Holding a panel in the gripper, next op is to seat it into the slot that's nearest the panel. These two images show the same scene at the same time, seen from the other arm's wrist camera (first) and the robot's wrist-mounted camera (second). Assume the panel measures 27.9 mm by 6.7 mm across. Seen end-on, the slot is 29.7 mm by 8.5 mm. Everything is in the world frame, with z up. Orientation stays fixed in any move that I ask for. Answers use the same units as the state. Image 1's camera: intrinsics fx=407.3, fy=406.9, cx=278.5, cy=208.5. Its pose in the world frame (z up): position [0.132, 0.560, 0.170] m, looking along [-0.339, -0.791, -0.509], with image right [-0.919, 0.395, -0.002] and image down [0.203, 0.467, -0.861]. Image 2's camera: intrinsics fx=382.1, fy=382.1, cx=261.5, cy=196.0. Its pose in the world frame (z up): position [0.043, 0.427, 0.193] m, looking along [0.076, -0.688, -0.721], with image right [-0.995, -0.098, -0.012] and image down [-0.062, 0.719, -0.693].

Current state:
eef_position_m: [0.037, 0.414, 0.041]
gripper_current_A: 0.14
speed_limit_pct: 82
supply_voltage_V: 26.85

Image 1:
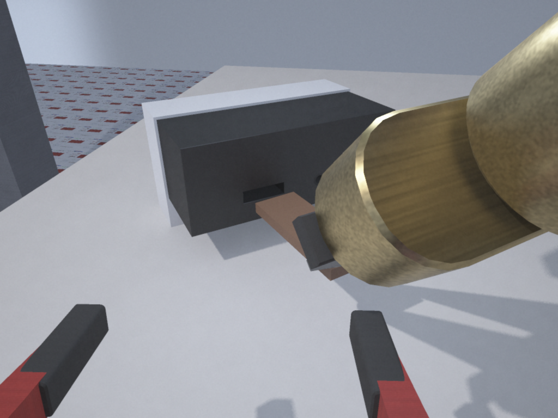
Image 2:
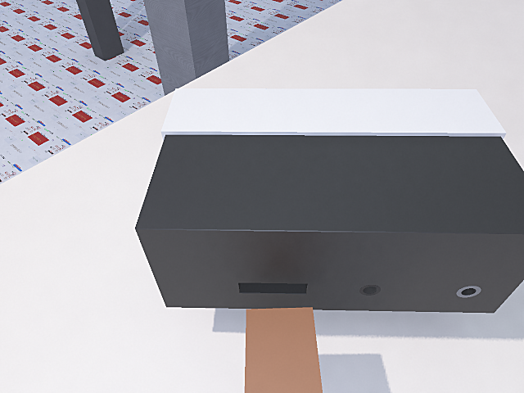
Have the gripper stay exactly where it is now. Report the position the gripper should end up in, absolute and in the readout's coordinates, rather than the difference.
[0.037, 0.414, 0.041]
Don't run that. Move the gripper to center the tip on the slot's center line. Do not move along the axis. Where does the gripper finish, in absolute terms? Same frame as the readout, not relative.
[0.040, 0.414, 0.044]
